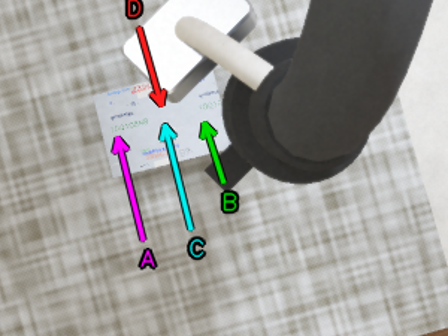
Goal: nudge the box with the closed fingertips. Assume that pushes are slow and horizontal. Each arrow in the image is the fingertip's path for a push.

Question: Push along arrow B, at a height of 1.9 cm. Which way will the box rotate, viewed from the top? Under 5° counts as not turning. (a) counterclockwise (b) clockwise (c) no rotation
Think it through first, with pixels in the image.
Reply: The push goes from [223, 181] to [204, 124].
In the image, it goes mostly up.
The center of mass is at [163, 122].
The push's line passes right of the center of mass.
Pushing up, right of the center of mass, turns it counterclockwise.
Answer: a
